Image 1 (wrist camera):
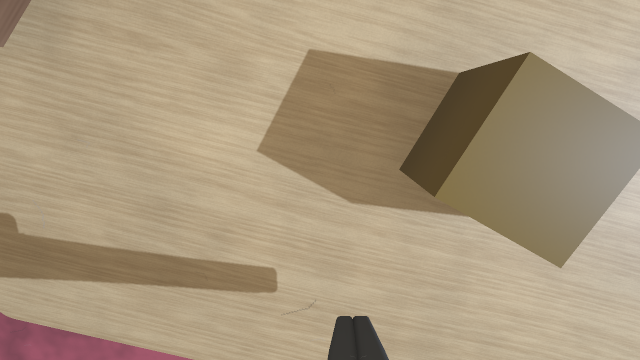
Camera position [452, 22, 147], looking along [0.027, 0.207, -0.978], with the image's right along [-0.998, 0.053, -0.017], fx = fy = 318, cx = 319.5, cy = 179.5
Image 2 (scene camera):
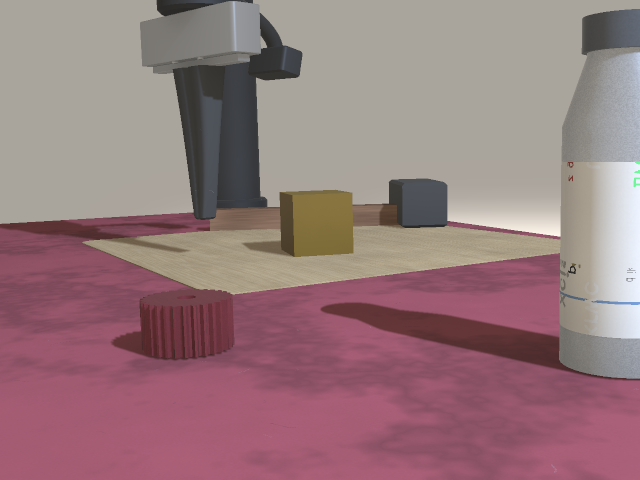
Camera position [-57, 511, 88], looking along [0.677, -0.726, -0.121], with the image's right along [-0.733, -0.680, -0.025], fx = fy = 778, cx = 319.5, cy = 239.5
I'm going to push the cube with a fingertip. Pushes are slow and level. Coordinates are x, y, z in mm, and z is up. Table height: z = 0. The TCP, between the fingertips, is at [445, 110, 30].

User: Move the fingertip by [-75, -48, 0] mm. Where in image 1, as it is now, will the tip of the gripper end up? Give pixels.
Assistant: [546, 209]

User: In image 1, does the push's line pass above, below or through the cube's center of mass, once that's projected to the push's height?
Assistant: Below it

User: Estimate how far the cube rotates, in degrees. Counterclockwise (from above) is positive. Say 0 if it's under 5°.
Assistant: 36
